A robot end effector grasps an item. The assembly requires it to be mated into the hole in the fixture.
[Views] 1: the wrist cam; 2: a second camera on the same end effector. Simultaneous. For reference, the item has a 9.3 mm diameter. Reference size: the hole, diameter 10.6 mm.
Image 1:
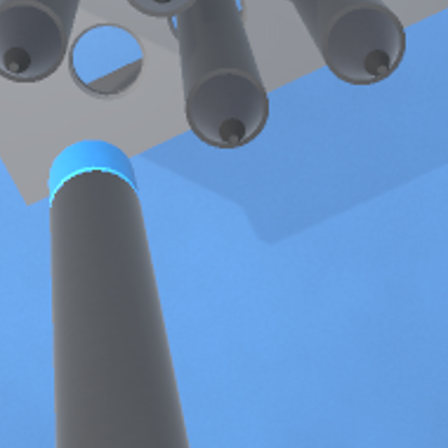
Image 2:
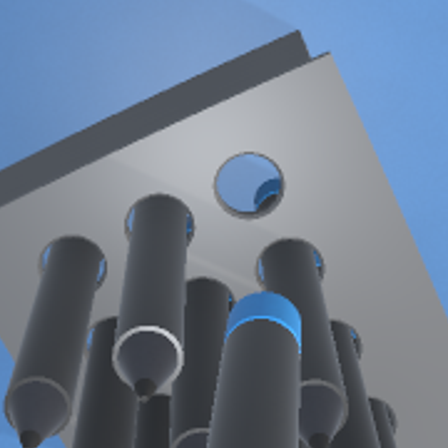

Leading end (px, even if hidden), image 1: (91, 177)
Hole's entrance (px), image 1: (107, 61)
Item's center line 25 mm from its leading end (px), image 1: (102, 271)
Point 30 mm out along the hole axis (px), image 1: (100, 115)
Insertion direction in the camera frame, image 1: [-0.04, -0.28, 0.96]
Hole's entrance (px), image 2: (249, 186)
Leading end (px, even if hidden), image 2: (264, 323)
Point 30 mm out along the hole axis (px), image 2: (255, 246)
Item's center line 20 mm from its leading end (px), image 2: (258, 386)
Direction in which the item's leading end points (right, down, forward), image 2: [0.05, -0.48, 0.88]
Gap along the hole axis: 57 mm
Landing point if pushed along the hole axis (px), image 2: (249, 189)
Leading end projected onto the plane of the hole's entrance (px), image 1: (106, 57)
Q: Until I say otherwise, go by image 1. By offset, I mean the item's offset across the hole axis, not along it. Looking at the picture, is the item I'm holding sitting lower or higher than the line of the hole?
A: higher
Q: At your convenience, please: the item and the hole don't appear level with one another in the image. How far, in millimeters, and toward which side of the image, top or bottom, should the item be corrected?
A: Toward the bottom, 1 mm
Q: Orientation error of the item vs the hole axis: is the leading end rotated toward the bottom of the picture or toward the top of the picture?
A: Up
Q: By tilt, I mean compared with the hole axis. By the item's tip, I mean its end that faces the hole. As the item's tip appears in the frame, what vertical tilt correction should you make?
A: Tip tilted down
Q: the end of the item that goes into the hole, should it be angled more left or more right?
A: right
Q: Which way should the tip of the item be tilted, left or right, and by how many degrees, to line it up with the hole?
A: Right, 4.5 degrees
